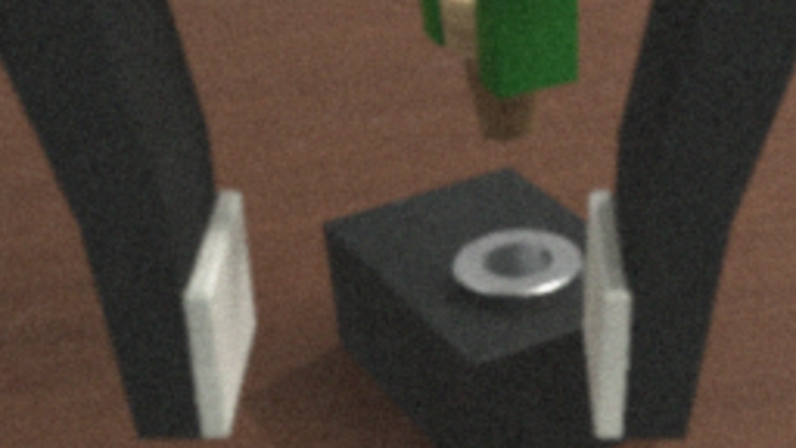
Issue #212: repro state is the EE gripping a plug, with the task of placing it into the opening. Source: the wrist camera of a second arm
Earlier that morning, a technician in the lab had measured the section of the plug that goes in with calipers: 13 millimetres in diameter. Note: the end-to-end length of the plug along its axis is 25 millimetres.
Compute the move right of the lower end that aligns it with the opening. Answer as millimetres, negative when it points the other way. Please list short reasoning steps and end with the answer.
Lower end at (509, 130), opening at (517, 260)
Gap along the axis ≈ 25.9 mm
Pushed straight in, it lands at (517, 260)
Its miss has a component of 0.2 px right
Scale that way ≈ 5.37 px/mm
Offset = 0.2 / 5.37 = 0.0 mm
Answer: 0.0

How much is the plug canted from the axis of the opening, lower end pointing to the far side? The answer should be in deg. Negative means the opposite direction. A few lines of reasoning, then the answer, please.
Lower end at (509, 130)
10 mm back along its center line: (503, 75)
If it were straight, that would be at (506, 76)
The difference has a component of 1.3 px to the far side
At about 2.21 px/mm, that's 1.3 / 2.21 = 0.6 mm
Its back end leans asin(0.6 / 10) = 3° that way, so its lower end points to the near side
Answer: -3

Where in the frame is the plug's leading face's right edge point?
(537, 127)

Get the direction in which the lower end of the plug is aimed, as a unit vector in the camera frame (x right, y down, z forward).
[0.12, 0.84, 0.54]

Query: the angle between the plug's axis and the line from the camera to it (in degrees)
70

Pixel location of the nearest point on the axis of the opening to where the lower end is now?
(509, 129)

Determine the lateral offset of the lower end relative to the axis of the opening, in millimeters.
0.3
